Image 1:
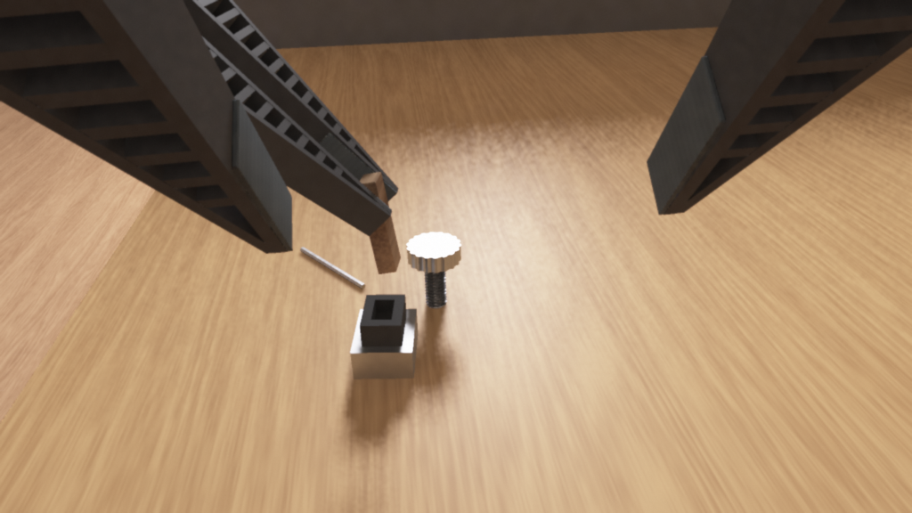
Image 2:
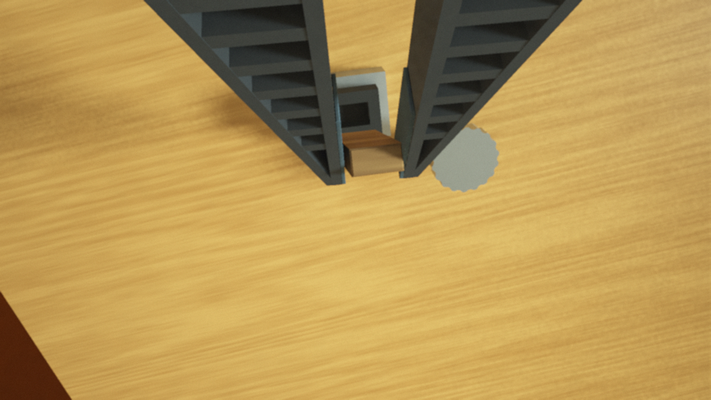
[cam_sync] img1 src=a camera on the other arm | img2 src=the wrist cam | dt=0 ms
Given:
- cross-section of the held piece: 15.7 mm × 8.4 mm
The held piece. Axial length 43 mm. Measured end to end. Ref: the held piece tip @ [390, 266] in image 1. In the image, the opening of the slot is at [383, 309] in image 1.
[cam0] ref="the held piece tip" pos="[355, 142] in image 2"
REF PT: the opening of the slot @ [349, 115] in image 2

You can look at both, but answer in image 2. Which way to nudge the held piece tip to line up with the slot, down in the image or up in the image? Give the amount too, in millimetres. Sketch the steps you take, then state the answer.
Leading end at [355, 142], slot at [349, 115]
Gap along the axis ≈ 23.3 mm
Pushed straight in, it lands at [352, 127]
Its miss has a component of 11.3 px down in the image
Scale that way ≈ 2.33 px/mm
Offset = 11.3 / 2.33 = 4.8 mm
=> Up, 4.8 mm
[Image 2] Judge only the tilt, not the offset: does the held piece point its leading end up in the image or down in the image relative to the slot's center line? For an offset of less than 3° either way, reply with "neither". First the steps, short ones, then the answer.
Leading end at [355, 142]
30 mm back along its center line: [369, 154]
If it were straight, that would be at [361, 169]
The difference has a component of 14.8 px up in the image
At about 2.96 px/mm, that's 14.8 / 2.96 = 5.0 mm
Its rear end leans asin(5.0 / 30) = 10° that way, so its leading end points down in the image
=> Down
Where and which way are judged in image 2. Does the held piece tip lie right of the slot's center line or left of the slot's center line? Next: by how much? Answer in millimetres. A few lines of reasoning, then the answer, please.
Leading end at [355, 142], slot at [349, 115]
Gap along the axis ≈ 23.3 mm
Pushed straight in, it lands at [352, 127]
Its miss has a component of 3.1 px right
Scale that way ≈ 2.37 px/mm
Offset = 3.1 / 2.37 = 1.3 mm
=> Right, 1.3 mm
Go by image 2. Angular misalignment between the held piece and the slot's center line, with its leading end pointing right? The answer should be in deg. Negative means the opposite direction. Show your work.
Leading end at [355, 142]
30 mm back along its center line: [369, 154]
If it were straight, that would be at [361, 169]
The difference has a component of 8.4 px right
At about 3.11 px/mm, that's 8.4 / 3.11 = 2.7 mm
Its rear end leans asin(2.7 / 30) = 5° that way, so its leading end points left
=> -5
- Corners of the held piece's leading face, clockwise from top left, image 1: [384, 261], [399, 258], [395, 272], [379, 274]
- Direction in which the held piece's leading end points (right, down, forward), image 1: [0.18, 0.91, 0.39]
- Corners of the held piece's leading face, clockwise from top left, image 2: [335, 135], [373, 130], [375, 150], [337, 154]
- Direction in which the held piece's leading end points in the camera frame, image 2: [-0.15, -0.23, 0.96]
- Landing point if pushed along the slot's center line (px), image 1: [393, 308]
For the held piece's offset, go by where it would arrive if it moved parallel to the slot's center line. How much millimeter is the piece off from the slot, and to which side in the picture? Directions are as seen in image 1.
5.0 mm to the right
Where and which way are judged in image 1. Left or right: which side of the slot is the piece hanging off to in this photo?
right
